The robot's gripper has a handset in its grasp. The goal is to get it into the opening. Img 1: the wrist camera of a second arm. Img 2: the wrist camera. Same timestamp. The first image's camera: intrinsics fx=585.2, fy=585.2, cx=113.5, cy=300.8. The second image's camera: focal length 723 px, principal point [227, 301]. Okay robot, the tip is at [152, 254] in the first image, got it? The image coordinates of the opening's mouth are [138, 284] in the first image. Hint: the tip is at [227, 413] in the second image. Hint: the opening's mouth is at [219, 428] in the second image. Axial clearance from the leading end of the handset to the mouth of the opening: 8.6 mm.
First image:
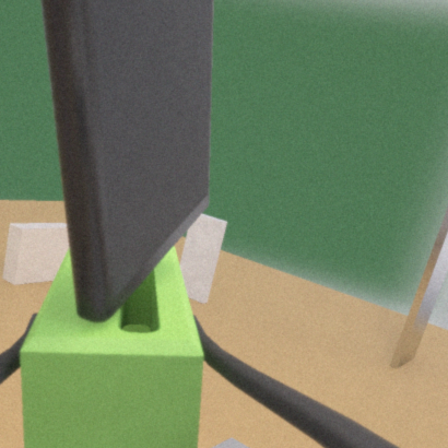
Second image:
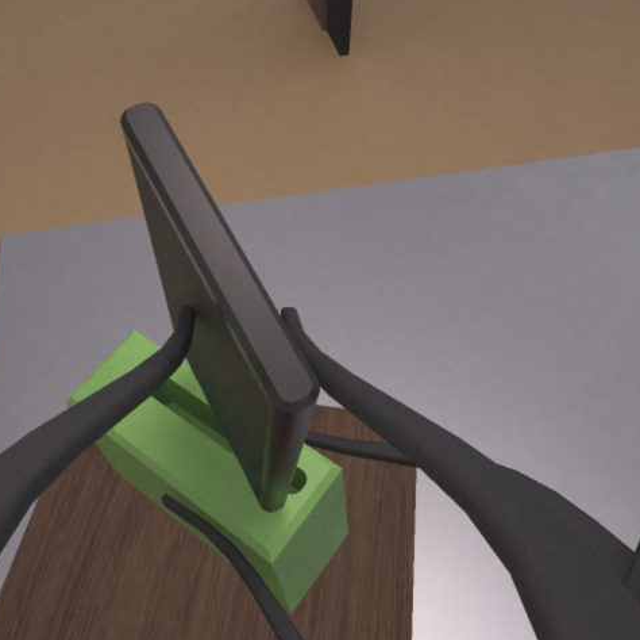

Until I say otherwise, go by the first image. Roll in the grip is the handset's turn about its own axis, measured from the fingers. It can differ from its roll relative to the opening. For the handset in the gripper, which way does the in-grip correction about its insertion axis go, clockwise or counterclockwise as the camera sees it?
clockwise

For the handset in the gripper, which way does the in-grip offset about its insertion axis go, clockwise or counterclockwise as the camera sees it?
counterclockwise

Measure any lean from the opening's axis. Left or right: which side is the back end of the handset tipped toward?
Left

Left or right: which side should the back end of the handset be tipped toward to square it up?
Right

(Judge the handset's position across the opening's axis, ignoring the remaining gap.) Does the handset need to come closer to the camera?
No.

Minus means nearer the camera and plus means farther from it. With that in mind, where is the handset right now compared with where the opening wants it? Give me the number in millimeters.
-2.5 mm

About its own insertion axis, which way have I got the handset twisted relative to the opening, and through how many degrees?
Clockwise, through 25 degrees.

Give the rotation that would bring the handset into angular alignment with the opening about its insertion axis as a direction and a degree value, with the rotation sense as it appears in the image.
anticlockwise 25 deg

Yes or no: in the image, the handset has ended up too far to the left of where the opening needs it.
No

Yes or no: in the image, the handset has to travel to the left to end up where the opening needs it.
Yes

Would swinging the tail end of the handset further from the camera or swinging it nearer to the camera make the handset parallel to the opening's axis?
further

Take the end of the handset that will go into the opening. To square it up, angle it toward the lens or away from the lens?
Toward the lens
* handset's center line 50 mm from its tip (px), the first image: [146, 33]
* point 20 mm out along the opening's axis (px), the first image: [140, 206]
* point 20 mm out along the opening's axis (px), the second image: [208, 400]
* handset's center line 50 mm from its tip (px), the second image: [222, 360]
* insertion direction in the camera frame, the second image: [0.16, 0.57, 0.80]
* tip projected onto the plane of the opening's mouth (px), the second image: [232, 425]
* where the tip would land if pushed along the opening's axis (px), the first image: [151, 287]
